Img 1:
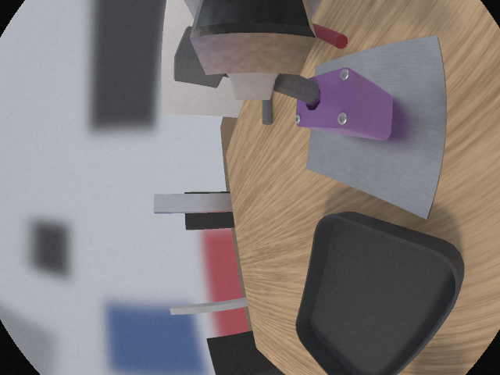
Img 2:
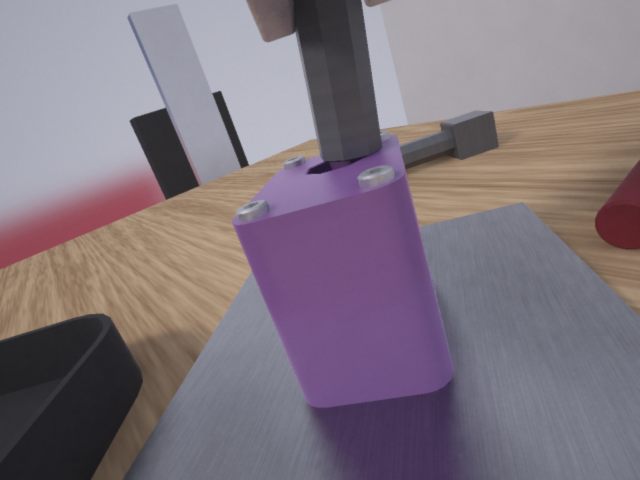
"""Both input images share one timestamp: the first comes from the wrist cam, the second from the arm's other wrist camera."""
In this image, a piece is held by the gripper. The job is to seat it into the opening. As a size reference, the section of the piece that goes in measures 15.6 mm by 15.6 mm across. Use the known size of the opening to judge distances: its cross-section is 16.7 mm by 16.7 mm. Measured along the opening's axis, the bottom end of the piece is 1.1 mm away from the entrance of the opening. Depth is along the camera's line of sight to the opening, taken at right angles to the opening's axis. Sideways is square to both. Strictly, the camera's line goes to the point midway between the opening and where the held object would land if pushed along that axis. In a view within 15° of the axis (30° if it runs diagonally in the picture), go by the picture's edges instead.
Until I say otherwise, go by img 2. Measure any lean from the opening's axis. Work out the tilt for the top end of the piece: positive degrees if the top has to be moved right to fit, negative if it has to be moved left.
-6°
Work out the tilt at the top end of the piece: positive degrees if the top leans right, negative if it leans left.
+6°
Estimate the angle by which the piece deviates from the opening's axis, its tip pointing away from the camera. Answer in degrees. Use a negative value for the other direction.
2
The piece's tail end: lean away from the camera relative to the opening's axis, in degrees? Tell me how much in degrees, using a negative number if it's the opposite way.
-2
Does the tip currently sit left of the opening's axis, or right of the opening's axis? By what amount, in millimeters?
Right, 4.1 mm
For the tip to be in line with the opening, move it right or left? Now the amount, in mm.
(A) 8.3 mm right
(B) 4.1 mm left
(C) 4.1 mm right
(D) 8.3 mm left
B
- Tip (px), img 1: [311, 92]
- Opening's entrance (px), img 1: [312, 98]
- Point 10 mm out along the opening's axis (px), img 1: [300, 95]
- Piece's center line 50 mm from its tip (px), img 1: [243, 67]
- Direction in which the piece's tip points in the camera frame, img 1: [0.92, 0.10, 0.38]
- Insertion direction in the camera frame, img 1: [0.94, 0.00, 0.34]
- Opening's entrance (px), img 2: [337, 162]
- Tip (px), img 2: [350, 153]
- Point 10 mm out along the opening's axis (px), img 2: [326, 125]
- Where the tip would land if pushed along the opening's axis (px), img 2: [352, 157]
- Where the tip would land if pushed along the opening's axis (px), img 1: [312, 93]
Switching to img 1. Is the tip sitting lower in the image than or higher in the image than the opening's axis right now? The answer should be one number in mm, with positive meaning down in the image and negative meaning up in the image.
-3.8
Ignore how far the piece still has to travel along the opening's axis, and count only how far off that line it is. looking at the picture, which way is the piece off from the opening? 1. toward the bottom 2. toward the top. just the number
2
